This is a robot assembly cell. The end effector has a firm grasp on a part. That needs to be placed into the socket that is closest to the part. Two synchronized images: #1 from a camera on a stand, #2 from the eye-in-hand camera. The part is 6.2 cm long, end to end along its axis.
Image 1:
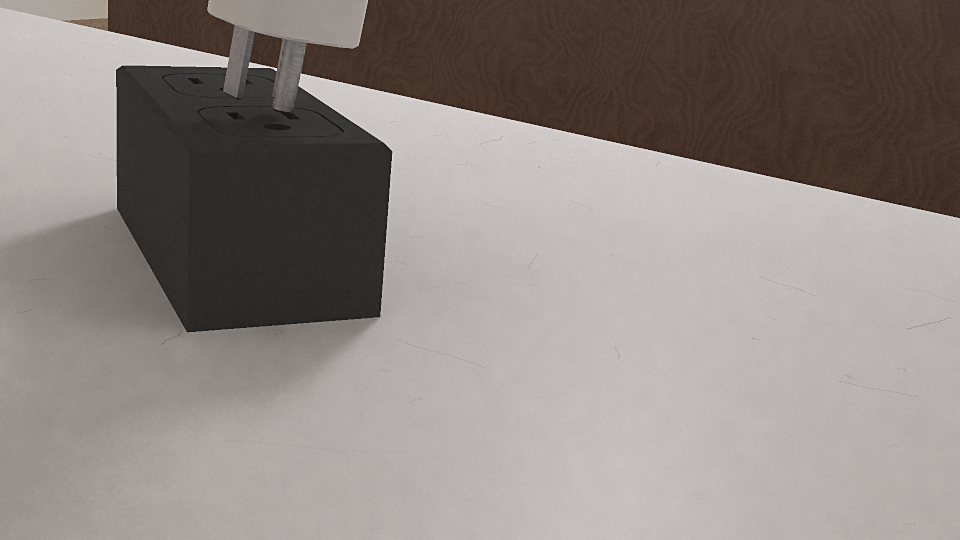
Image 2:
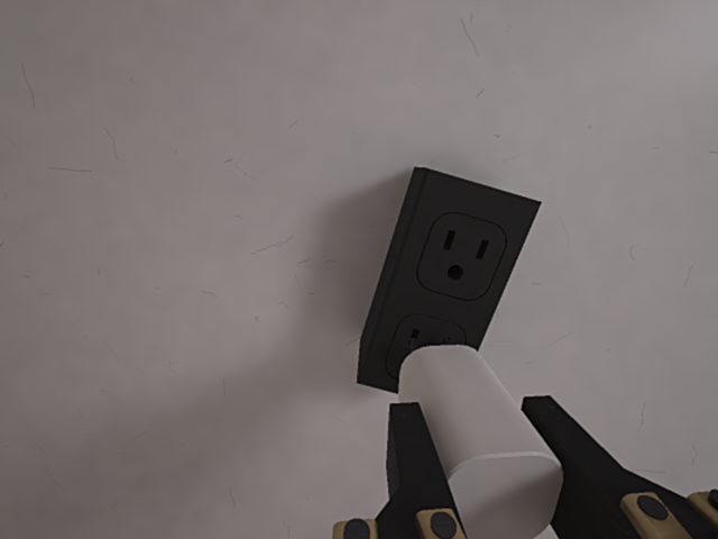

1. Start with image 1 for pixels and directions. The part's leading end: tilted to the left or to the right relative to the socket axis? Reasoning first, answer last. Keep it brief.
Leading end at x=268, y=104
20 mm back along its center line: x=285, y=15
If it were straight, that would be at x=272, y=13
The difference has a component of 13.4 px to the right
At about 4.67 px/mm, that's 13.4 / 4.67 = 2.9 mm
Its rear end leans asin(2.9 / 20) = 8° that way, so its leading end points to the left
Answer: Left

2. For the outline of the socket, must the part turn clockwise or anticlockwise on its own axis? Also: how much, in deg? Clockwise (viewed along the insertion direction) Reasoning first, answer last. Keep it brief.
Across its leading end, its midline runs from x=240, y=101 to x=295, y=107
Matched to the socket, that would run from x=237, y=99 to x=299, y=109
So it's rolled about 15° anticlockwise
Answer: Clockwise, 15 deg

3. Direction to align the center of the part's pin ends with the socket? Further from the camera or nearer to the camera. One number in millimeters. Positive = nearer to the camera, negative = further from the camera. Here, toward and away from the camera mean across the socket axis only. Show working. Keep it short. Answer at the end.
Image 1: leading end at x=268, y=104, socket at x=269, y=121
Image 2: leading end at x=426, y=355, socket at x=425, y=352
Let g be the gap along the axis, d the offset away from image 1's camera, and s the offset to the right in image 1
s ≈ -0.3 mm
In image 1 it looks 3.6 mm out along the axis: 0.98 g + 0.21 d = 3.6
In image 2 it looks 0.4 mm across the axis (right is positive): 0.74 d + 0.67 s = 0.4
Solving: g = 3.5 mm, d = 0.8 mm
Answer: 0.8
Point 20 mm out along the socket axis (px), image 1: x=273, y=30
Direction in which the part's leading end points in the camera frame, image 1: [-0.23, 0.94, 0.27]
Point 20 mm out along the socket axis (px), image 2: x=432, y=381
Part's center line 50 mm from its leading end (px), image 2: x=479, y=462
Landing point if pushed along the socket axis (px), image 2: x=425, y=350
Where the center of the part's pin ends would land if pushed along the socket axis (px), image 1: x=268, y=120
